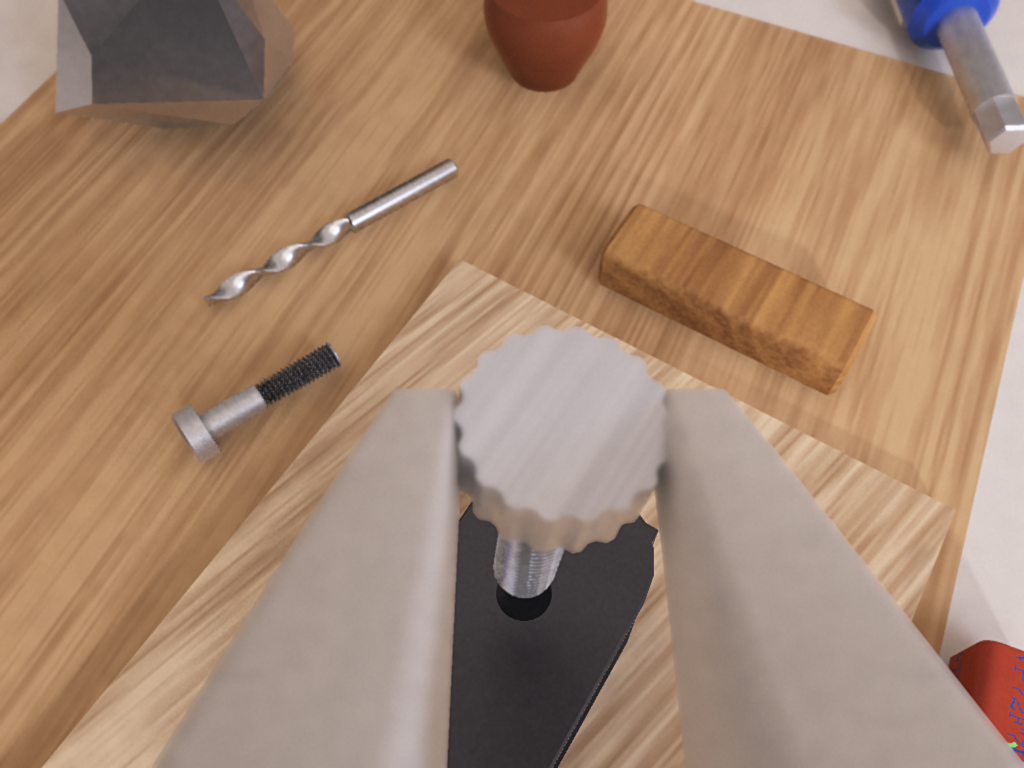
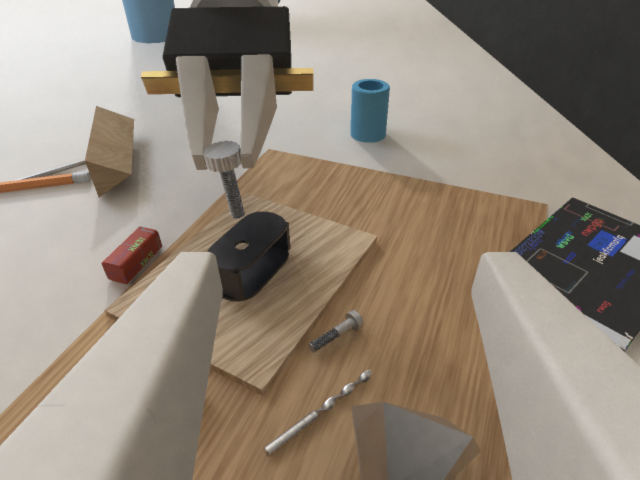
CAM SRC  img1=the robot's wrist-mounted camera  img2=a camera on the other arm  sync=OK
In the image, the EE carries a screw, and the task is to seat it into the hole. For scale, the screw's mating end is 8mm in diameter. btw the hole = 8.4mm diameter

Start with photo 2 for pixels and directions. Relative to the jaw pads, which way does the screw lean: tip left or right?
Right

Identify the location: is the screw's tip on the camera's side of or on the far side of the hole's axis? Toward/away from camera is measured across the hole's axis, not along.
Far side

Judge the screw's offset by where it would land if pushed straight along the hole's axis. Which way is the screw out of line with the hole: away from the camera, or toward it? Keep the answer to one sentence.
It is out of line away from the camera.

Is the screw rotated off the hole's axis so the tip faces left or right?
Right
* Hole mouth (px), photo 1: (524, 593)
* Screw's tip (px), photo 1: (524, 568)
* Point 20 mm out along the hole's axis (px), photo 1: (524, 547)
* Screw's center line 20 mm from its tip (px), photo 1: (539, 511)
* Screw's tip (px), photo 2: (238, 215)
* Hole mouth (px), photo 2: (241, 244)
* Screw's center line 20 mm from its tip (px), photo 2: (230, 185)
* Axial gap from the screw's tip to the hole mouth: 19.6 mm
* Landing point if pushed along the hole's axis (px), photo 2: (242, 241)
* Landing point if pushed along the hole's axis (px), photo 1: (523, 611)

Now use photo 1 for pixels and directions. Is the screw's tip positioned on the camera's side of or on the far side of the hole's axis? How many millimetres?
2.7 mm to the camera's side

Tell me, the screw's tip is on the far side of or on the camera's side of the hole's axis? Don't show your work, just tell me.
Camera's side
